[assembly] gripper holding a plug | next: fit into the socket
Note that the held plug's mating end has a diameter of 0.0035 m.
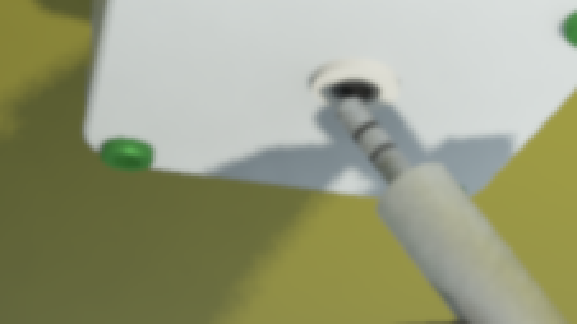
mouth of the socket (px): [356, 90]
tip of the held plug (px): [346, 106]
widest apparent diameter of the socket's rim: 34 px
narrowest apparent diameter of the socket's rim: 17 px
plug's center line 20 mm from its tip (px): [441, 229]
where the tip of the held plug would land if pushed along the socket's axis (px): [346, 75]
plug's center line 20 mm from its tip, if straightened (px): [348, 262]

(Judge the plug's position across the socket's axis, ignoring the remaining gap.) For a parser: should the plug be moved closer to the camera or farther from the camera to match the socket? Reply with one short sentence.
It should be moved farther from the camera.

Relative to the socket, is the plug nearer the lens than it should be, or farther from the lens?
Nearer

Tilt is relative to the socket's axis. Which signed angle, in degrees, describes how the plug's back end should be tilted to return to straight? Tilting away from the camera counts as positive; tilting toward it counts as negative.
+8.6°

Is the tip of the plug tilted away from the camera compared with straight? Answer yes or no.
yes

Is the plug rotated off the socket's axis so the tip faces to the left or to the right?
left

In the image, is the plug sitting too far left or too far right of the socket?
Left

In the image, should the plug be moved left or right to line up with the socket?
Right
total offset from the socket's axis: 3.8 mm
